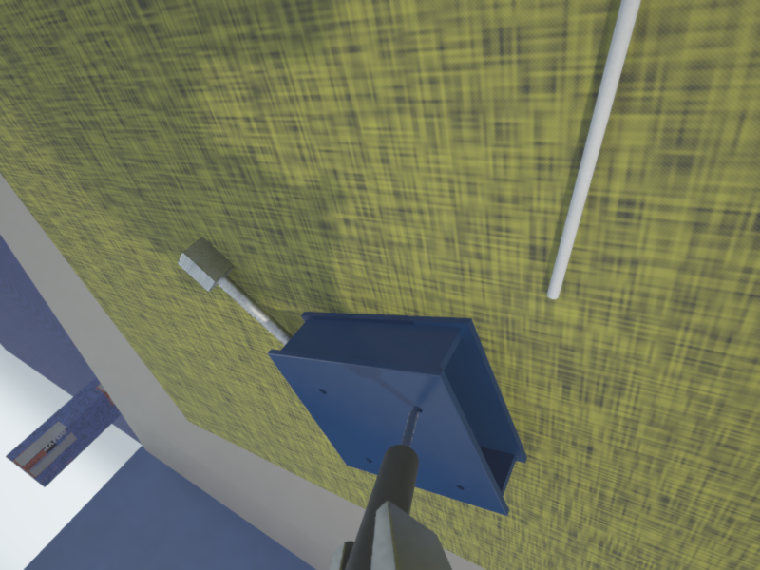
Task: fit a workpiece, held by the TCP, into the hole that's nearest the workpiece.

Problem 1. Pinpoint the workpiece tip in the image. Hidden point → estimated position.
(415, 408)
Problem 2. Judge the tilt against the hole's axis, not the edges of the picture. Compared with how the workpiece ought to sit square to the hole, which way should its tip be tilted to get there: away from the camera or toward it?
Toward it
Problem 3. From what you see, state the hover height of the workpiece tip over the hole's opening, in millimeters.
1
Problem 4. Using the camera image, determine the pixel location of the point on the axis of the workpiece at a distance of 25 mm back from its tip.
(406, 440)
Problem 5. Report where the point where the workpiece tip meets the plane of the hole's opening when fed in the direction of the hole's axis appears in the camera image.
(416, 407)
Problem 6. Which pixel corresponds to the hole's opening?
(418, 409)
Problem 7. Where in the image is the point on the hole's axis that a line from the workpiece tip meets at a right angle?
(417, 410)
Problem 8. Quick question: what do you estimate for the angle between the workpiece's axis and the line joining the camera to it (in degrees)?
23
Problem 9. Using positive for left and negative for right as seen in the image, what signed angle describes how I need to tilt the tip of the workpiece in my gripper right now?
-6°
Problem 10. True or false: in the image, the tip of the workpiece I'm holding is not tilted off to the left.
False
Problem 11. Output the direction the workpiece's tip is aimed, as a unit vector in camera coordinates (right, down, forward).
[0.18, -0.13, 0.97]
